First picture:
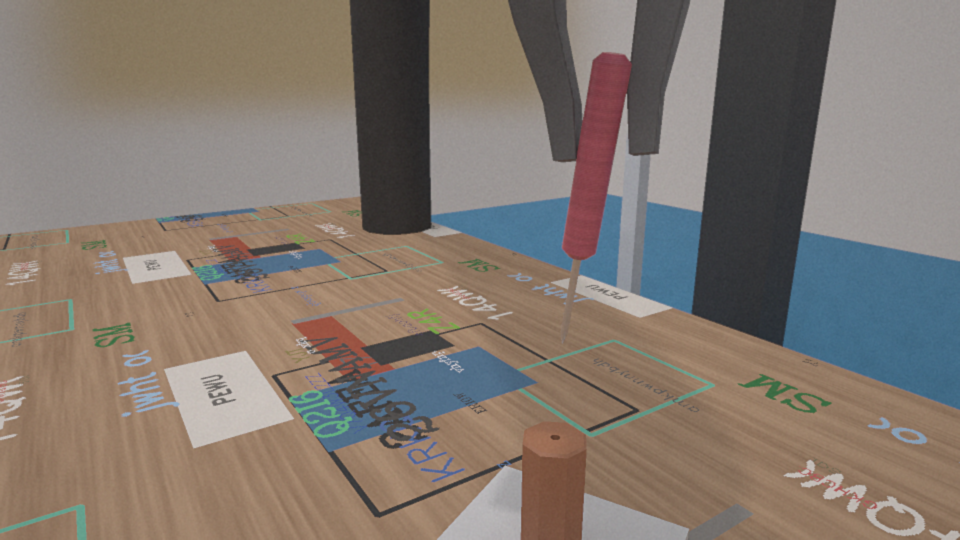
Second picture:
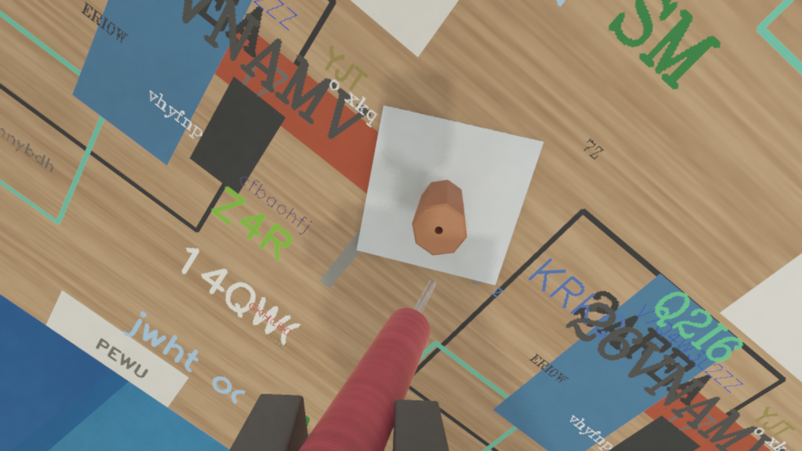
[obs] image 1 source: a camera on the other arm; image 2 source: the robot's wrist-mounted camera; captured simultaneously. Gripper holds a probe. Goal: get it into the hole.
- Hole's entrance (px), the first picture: (555, 437)
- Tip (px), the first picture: (562, 343)
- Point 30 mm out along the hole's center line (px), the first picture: (558, 346)
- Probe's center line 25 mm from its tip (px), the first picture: (575, 267)
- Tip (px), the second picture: (434, 279)
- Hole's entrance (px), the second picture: (438, 230)
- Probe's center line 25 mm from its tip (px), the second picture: (414, 317)
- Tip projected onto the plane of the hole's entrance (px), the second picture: (438, 244)
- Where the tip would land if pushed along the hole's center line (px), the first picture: (558, 428)
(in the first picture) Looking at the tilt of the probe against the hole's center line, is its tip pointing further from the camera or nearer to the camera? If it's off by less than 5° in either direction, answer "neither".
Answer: Further
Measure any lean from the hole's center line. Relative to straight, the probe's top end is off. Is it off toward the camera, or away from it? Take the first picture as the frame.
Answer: toward
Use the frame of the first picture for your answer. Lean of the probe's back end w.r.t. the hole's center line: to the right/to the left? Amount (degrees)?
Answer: 7° right
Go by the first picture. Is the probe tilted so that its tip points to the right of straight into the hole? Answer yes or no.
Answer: no
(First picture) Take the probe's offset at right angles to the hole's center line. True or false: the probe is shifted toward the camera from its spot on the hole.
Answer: False
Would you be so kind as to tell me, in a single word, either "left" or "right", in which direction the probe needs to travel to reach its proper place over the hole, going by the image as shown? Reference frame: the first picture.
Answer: left
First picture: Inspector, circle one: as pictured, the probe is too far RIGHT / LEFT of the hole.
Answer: Right
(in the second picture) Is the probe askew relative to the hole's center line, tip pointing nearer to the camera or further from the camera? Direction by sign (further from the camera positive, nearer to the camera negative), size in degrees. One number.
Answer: 6
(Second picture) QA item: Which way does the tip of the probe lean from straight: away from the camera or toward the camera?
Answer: The tip leans 6° away from the camera.
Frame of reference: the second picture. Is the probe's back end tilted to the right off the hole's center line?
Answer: No
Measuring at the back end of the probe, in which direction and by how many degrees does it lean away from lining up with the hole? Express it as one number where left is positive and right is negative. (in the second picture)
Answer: +8°
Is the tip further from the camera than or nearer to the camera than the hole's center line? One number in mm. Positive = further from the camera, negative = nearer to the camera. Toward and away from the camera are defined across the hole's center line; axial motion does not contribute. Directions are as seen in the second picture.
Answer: 5.3
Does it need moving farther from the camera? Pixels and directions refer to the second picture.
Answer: No.
